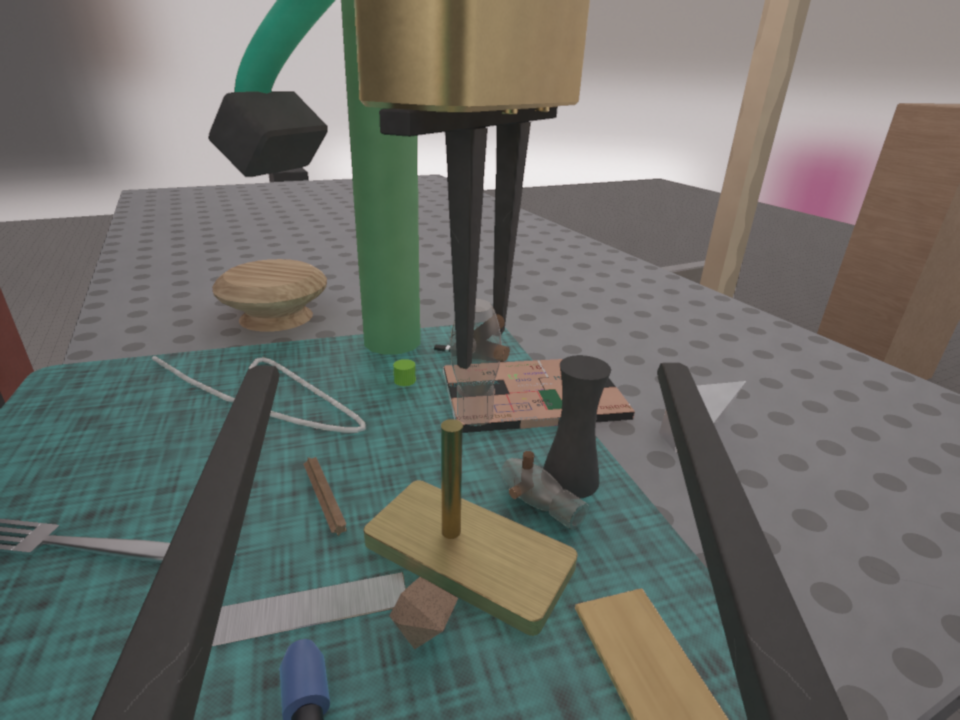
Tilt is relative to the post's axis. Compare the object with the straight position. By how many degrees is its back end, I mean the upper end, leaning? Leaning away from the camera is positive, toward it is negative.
-3°

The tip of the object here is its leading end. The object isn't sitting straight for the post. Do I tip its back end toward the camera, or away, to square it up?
Away

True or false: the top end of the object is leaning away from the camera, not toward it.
False

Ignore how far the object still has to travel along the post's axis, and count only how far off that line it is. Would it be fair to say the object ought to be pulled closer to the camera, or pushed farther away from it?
pushed

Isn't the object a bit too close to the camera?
Yes

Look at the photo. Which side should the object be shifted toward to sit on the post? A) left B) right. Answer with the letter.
A
